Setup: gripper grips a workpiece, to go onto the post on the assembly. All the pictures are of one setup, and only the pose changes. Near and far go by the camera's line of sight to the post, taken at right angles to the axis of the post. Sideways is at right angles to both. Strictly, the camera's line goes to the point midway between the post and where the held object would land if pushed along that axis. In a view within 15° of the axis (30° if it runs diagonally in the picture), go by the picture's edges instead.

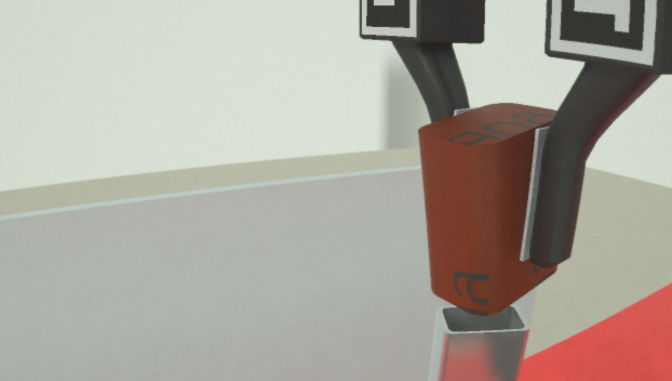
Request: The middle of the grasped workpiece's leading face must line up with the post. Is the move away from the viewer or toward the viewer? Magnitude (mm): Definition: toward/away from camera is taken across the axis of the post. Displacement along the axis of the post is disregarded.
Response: 3 mm away
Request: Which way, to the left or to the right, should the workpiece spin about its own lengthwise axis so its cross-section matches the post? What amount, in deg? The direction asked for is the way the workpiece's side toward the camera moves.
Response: 33° left
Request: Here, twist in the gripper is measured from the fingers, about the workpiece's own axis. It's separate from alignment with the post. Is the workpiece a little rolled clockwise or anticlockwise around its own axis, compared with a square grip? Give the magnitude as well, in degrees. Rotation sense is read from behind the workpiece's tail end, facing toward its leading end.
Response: 0°
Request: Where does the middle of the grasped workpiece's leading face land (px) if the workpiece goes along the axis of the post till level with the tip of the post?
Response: (488, 325)

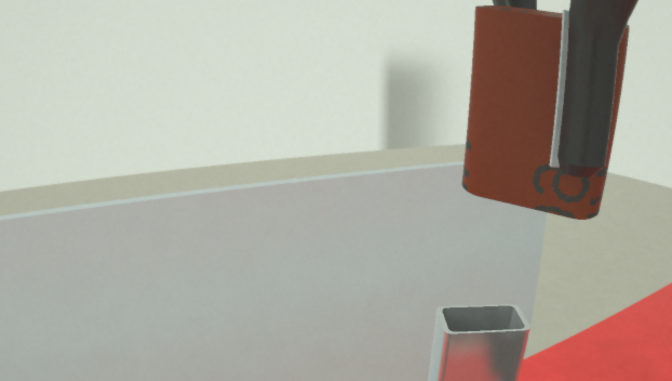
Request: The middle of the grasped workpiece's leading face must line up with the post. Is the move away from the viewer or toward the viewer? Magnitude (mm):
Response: 3 mm away
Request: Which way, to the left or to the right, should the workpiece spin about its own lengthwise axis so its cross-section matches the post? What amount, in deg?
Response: 31° right
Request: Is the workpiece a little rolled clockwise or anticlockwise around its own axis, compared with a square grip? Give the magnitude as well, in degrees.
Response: 31° clockwise
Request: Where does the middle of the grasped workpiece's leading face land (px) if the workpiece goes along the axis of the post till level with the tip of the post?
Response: (510, 331)

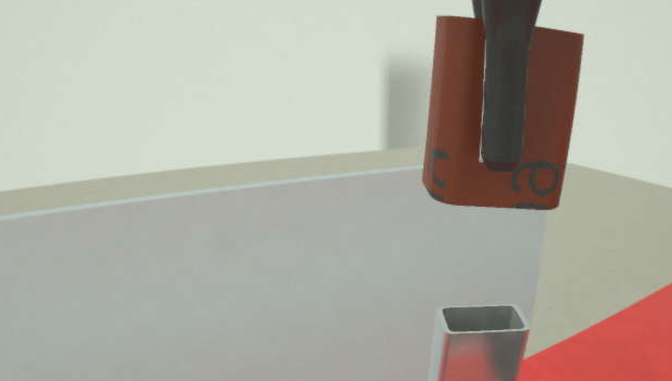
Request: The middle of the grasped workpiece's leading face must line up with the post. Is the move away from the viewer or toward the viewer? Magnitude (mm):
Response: 1 mm away
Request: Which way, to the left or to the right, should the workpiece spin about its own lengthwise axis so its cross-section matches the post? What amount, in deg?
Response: 0°
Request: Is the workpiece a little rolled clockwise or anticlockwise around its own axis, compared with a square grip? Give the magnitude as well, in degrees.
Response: 13° anticlockwise
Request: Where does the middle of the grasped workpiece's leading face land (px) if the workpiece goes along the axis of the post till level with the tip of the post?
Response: (473, 318)

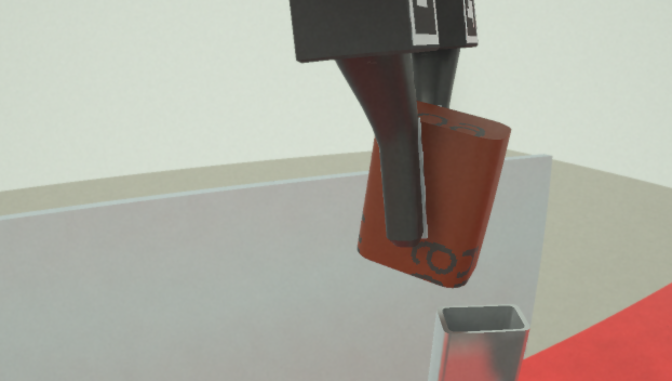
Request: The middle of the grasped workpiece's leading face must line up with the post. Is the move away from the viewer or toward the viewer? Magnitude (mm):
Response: 7 mm toward
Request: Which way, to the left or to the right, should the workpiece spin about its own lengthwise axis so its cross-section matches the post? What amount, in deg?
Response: 28° right
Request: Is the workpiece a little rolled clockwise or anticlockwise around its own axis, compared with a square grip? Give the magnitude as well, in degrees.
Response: 4° clockwise
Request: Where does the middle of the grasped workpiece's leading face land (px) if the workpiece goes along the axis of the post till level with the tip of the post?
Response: (414, 293)

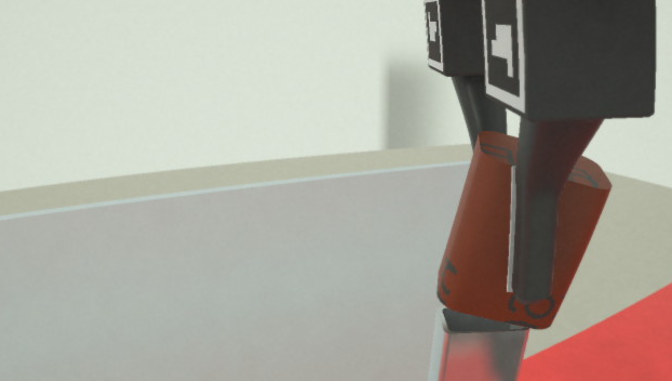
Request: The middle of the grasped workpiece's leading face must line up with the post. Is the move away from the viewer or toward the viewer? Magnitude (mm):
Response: 1 mm toward
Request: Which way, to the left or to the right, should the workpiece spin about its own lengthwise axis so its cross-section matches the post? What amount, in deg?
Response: 12° right
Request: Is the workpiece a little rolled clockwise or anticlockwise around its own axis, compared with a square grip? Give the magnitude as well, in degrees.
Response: 12° clockwise
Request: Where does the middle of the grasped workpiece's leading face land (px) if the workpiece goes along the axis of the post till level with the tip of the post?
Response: (491, 317)

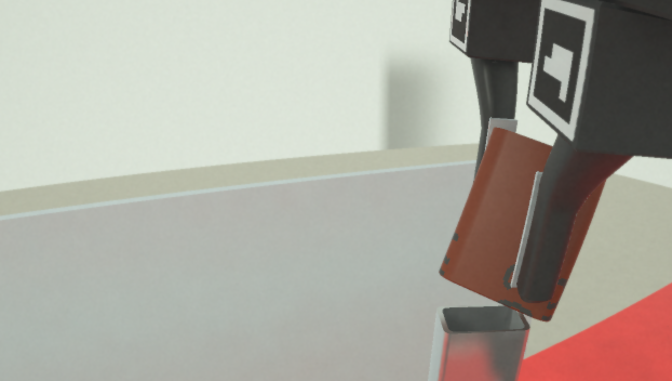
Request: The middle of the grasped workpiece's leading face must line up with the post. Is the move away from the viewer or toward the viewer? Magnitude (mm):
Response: 1 mm toward
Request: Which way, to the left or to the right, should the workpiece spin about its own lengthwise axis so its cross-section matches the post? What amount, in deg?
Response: 31° right
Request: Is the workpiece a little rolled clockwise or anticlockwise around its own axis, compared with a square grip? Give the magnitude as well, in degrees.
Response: 35° clockwise
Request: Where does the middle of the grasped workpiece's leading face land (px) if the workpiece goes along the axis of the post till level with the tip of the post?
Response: (492, 317)

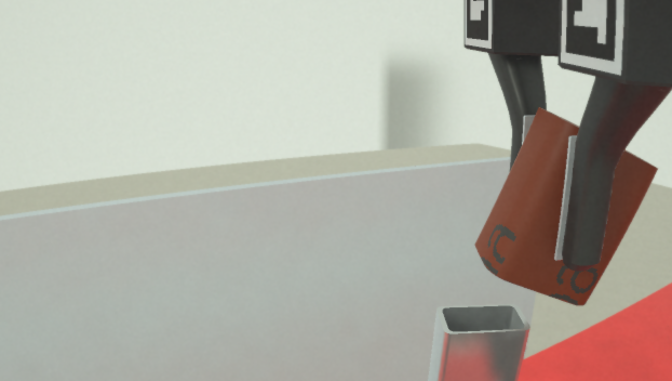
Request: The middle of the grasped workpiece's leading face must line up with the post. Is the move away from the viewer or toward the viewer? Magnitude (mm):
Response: 4 mm toward
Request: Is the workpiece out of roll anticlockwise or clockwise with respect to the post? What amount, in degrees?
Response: 2° clockwise
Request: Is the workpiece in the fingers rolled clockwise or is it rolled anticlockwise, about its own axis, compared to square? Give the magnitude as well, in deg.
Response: 7° clockwise
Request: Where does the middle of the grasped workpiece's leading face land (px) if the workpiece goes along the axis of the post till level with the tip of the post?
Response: (522, 315)

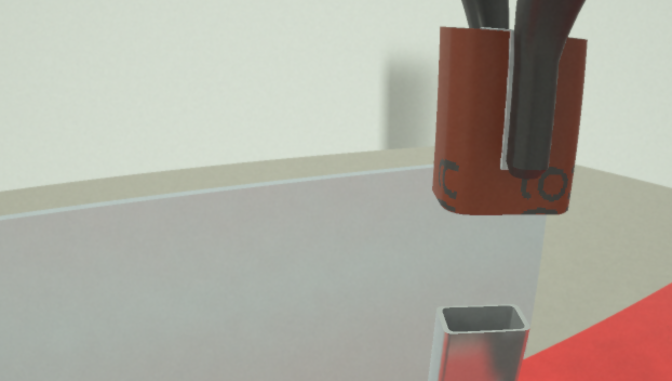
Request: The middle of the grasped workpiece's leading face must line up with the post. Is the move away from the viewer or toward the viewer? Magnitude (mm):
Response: 0 mm
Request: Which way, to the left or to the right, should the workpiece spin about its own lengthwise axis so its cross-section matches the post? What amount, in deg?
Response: 0°
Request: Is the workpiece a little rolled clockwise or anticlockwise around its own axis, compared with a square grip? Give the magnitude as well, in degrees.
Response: 0°
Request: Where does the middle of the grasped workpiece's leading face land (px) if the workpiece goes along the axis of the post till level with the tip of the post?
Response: (483, 318)
